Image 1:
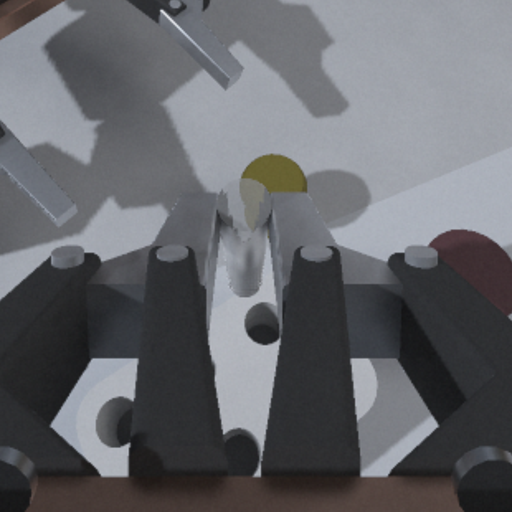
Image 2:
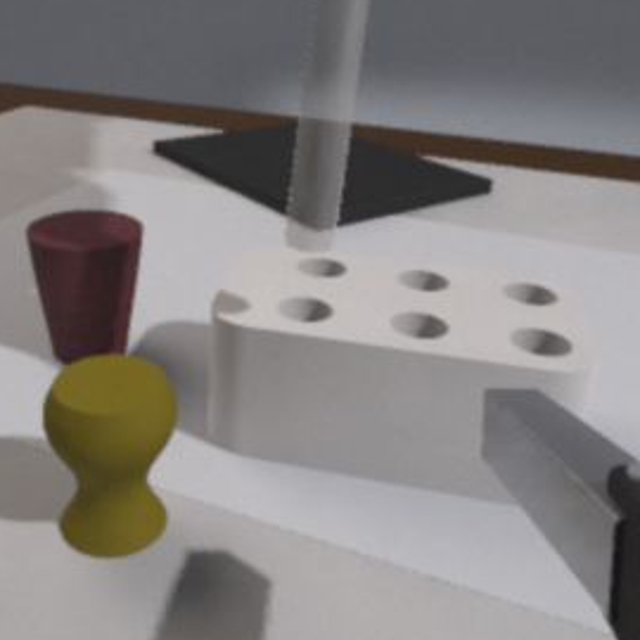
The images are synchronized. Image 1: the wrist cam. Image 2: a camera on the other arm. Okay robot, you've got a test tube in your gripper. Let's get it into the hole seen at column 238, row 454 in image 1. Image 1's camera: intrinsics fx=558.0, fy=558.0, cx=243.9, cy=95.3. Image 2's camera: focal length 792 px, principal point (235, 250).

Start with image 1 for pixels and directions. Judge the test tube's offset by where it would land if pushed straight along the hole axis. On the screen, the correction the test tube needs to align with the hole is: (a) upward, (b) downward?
(b) downward
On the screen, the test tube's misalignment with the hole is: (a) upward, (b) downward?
(a) upward
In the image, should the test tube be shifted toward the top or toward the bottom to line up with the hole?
Toward the bottom
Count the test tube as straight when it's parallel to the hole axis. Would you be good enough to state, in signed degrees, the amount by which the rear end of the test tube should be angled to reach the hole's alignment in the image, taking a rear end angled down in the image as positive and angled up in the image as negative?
-5°
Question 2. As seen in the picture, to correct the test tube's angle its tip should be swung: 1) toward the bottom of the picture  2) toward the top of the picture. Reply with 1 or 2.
1
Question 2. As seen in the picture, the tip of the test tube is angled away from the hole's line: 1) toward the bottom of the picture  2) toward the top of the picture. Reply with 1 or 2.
2
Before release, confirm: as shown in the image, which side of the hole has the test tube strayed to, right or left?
Right
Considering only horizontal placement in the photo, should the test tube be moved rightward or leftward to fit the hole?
It should be moved leftward.
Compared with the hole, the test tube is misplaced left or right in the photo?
Right
